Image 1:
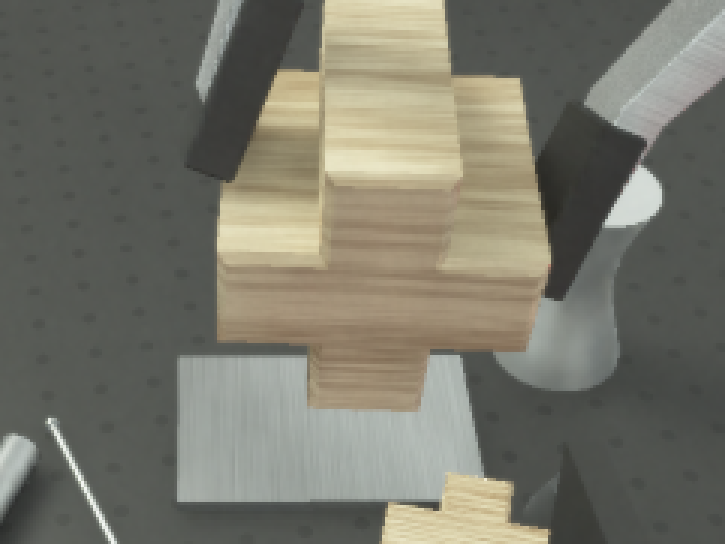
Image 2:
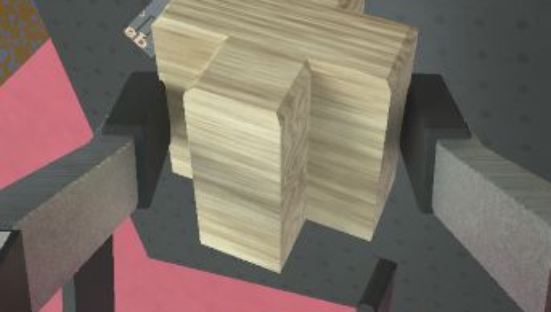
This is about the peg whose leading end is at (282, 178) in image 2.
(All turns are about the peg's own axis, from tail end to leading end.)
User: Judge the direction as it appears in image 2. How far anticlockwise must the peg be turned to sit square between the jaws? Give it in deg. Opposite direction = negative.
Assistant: 22
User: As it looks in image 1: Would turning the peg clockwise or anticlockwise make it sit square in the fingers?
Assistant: Clockwise
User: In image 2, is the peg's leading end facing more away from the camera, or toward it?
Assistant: Away
